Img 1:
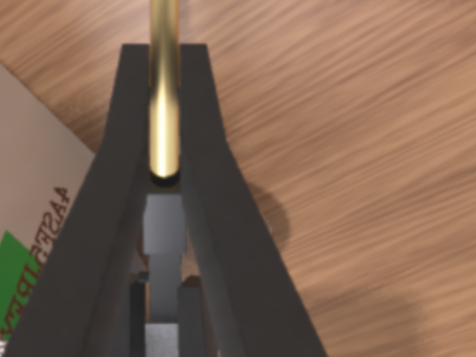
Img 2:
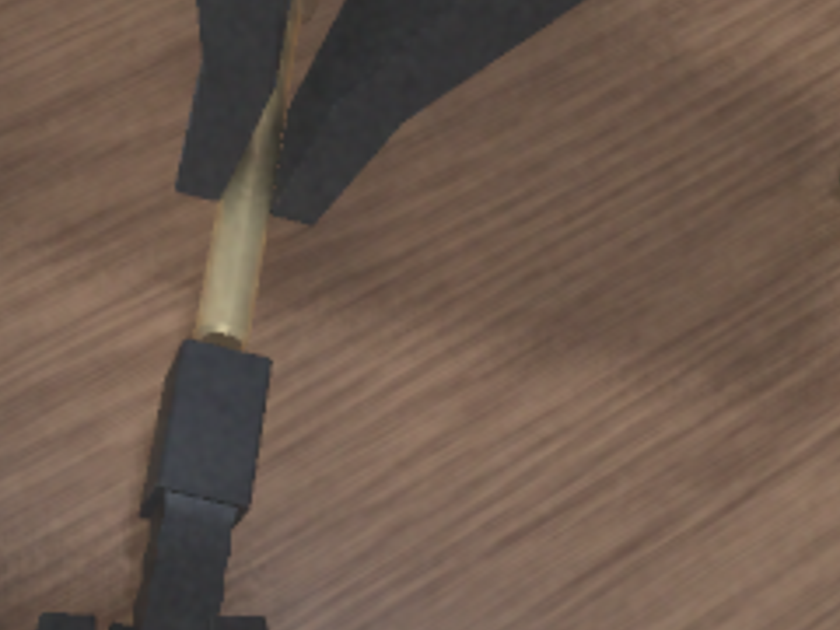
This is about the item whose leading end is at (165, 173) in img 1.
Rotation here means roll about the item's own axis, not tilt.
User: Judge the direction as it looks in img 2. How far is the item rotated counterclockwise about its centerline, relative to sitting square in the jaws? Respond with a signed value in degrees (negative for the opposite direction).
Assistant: -10
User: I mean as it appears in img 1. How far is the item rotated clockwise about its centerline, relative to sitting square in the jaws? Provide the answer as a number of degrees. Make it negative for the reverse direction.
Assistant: -10
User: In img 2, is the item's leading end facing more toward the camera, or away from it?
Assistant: away
